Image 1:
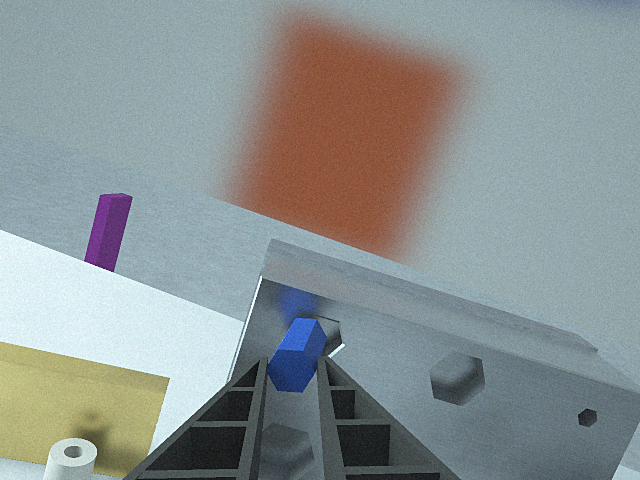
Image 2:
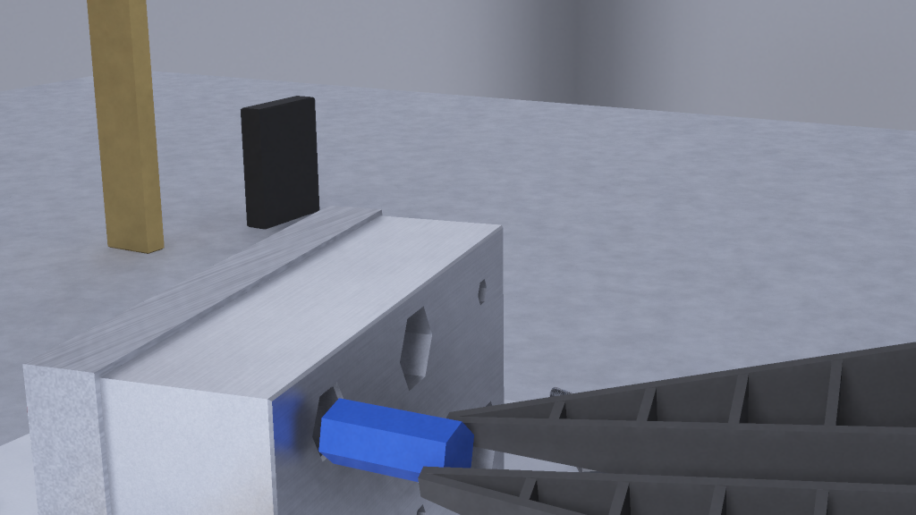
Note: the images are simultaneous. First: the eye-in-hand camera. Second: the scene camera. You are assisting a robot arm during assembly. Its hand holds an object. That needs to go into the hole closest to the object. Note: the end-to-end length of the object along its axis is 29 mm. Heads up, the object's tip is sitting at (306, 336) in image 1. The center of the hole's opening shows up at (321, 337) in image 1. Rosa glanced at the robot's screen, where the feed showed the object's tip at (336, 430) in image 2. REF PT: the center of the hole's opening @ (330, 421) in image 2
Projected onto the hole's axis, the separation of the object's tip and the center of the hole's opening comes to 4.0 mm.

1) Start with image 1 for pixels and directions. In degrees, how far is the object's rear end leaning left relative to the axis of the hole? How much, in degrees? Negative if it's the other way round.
+8

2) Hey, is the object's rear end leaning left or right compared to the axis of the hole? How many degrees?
8 degrees left

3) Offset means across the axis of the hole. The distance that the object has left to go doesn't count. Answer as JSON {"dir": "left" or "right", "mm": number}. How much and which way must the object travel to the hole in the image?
{"dir": "right", "mm": 5.0}

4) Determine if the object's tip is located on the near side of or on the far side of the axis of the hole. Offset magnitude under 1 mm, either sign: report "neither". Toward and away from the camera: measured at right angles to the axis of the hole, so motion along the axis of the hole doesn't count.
near side

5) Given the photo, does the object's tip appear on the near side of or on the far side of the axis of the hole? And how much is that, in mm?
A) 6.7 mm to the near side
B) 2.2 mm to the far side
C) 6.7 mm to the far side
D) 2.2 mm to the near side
D

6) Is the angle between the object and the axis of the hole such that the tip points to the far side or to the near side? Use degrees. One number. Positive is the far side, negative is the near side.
+3

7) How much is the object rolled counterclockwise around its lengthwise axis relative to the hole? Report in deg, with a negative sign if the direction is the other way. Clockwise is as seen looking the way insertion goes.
+17

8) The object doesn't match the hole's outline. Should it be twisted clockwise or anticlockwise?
clockwise
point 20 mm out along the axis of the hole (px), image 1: (322, 363)
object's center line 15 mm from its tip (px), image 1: (298, 352)
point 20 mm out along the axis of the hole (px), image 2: (418, 433)
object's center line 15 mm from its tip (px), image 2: (399, 443)
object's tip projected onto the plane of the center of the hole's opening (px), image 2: (318, 428)
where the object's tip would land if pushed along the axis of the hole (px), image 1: (306, 331)

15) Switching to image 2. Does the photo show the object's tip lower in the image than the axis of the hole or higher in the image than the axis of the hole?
lower

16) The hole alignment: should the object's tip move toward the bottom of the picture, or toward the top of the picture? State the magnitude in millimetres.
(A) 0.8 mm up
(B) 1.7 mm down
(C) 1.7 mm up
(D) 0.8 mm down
C
